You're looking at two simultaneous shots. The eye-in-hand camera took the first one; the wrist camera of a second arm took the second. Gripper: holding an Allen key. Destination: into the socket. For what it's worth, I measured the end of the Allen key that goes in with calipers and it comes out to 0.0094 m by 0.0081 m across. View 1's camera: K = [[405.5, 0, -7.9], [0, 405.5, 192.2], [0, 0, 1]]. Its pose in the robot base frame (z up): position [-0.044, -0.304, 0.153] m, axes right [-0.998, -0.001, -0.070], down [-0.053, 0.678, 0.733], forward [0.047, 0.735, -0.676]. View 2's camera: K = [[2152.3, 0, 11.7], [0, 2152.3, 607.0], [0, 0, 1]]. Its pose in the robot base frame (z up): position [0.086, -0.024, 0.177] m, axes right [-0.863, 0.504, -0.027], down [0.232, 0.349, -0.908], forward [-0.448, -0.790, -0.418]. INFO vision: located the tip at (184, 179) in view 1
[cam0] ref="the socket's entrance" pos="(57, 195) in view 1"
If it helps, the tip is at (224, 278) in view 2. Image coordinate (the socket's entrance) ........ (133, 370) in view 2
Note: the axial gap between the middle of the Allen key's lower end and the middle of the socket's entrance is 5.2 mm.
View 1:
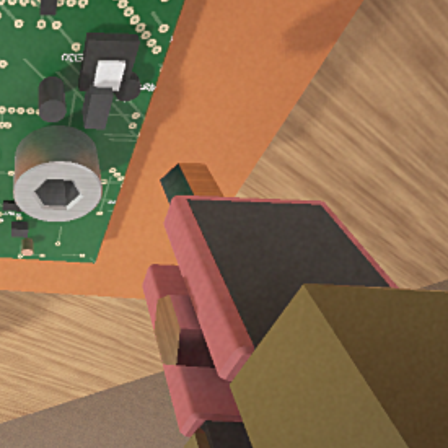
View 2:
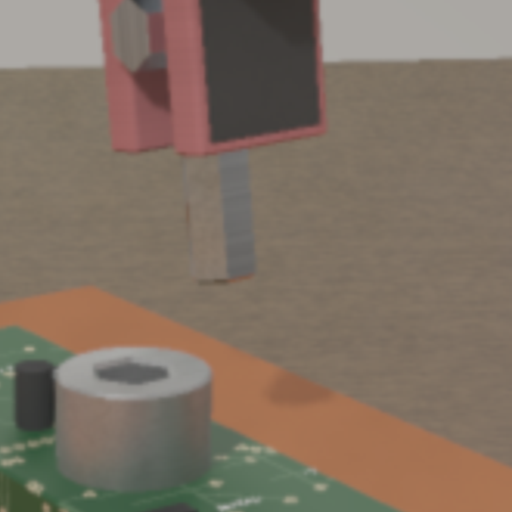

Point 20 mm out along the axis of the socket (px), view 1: (61, 274)
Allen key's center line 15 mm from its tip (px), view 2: (215, 163)
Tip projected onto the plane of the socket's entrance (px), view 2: (223, 316)
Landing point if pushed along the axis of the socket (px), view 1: (177, 160)
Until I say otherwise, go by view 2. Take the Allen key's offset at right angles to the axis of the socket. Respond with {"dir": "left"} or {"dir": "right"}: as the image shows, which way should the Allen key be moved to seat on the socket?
{"dir": "left"}
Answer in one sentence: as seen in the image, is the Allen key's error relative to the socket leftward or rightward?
Its error is rightward.
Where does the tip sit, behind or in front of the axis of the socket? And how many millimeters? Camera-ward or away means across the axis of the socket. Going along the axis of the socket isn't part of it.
Behind, 22 mm
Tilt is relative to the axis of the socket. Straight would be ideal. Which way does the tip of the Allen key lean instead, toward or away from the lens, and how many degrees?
Toward the lens, 7°
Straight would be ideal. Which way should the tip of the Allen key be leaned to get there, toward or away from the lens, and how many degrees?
Away from the lens, 7°
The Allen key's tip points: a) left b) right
b
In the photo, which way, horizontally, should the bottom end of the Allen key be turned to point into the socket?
Left
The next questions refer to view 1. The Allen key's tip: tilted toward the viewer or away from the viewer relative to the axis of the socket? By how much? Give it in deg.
Away, 8°
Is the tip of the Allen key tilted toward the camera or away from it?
away
